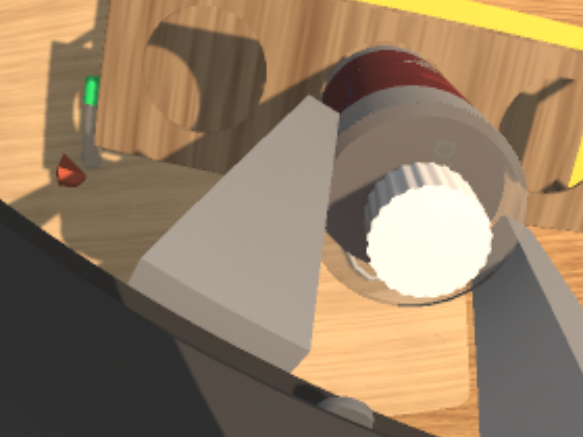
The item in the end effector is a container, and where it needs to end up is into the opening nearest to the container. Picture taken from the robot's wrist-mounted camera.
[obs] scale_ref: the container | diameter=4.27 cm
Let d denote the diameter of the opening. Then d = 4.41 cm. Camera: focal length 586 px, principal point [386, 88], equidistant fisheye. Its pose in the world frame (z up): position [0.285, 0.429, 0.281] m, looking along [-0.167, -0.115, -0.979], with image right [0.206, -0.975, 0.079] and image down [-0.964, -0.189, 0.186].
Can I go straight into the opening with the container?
Yes. It's lined up and straight, so guide it straight in.
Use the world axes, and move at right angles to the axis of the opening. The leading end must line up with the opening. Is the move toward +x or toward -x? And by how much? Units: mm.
+x, 0.5 mm
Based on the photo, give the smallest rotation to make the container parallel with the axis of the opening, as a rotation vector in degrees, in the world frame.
[0, 0, 0]
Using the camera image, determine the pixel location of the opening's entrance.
[385, 105]
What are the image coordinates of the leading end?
[384, 107]
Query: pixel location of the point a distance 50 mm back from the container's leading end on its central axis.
[398, 151]
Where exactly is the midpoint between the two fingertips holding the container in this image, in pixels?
[408, 187]
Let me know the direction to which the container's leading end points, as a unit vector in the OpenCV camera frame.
[-0.08, -0.19, 0.98]
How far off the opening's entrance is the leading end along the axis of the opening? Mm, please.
Unclear from nearly end-on: roughly 0 to 17 mm. A look from the side would settle it.
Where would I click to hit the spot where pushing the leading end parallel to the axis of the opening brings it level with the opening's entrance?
[383, 107]
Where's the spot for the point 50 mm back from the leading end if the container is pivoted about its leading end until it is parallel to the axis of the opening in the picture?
[398, 151]
